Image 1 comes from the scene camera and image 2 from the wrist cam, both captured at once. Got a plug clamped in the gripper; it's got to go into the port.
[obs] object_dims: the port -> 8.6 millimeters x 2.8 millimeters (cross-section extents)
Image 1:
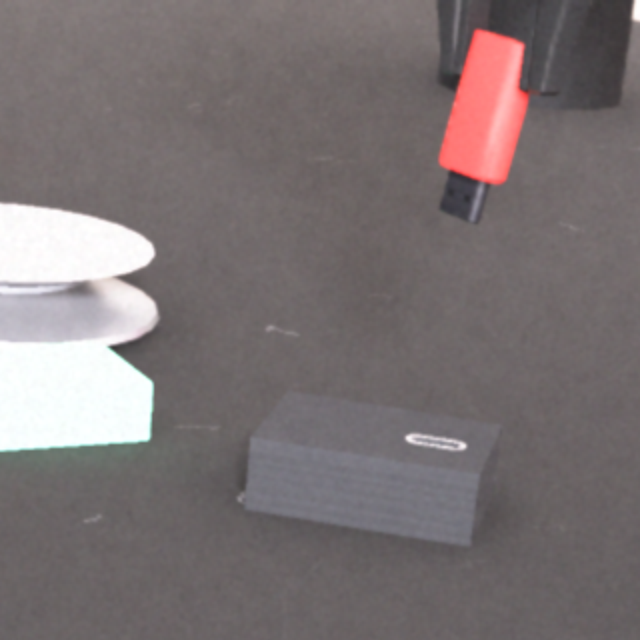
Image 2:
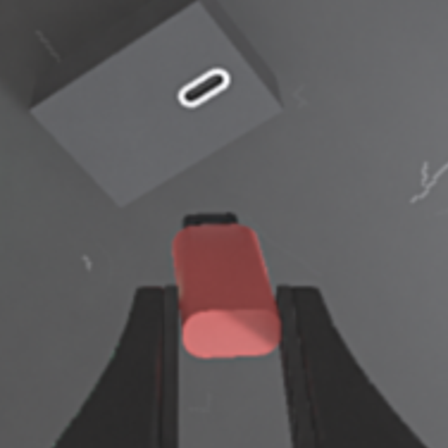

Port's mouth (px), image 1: (435, 442)
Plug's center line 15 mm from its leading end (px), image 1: (484, 123)
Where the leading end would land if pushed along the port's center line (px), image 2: (198, 89)
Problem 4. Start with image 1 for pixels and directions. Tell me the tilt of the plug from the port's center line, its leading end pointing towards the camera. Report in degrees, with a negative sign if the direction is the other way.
6.4
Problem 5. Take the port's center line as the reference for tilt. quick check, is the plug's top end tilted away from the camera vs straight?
yes
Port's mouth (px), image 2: (203, 88)
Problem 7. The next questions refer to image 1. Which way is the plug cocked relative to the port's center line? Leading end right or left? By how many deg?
9.0° left
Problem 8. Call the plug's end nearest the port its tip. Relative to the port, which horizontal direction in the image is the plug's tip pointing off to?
Left
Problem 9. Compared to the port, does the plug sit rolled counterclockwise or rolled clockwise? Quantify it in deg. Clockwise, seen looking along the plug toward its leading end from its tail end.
35.5° clockwise
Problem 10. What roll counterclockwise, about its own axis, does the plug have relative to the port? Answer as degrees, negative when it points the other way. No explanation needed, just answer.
-35.5
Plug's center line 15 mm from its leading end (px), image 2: (220, 274)
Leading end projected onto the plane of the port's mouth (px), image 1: (430, 440)
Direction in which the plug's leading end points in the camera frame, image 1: [-0.26, 0.90, 0.35]
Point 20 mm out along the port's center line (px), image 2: (209, 150)
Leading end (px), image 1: (458, 216)
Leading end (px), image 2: (209, 220)
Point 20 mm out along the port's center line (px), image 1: (450, 326)
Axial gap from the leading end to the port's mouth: 37.7 mm
